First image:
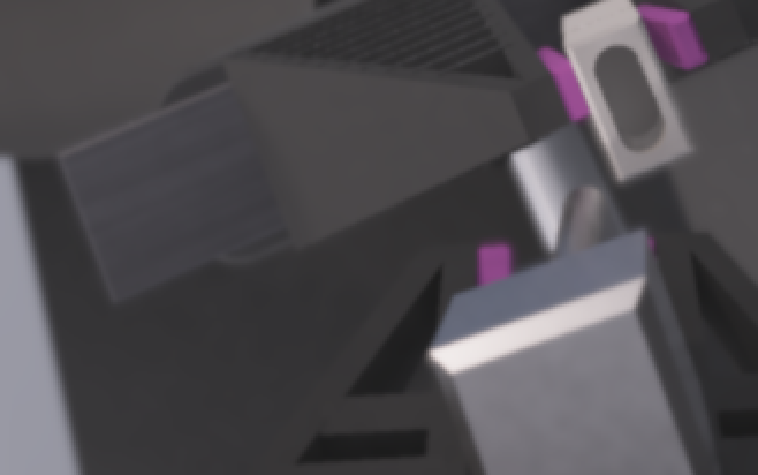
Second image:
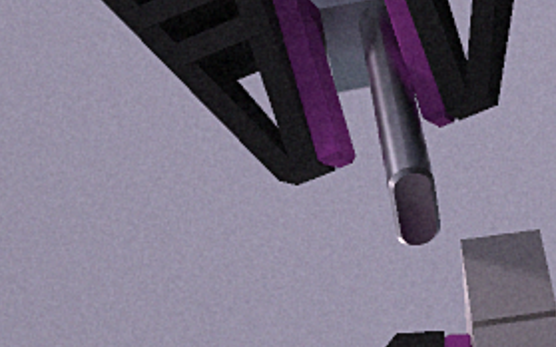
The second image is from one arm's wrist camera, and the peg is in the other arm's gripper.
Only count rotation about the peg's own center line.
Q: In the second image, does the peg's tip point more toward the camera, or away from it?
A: toward
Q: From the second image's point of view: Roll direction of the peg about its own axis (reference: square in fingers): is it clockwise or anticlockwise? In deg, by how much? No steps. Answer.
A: 17 degrees clockwise
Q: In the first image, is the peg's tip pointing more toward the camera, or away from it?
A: away
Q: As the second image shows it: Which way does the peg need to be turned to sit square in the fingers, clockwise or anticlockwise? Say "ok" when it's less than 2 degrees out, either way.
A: anticlockwise
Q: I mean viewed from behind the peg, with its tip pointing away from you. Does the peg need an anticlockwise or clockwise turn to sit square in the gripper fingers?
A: clockwise
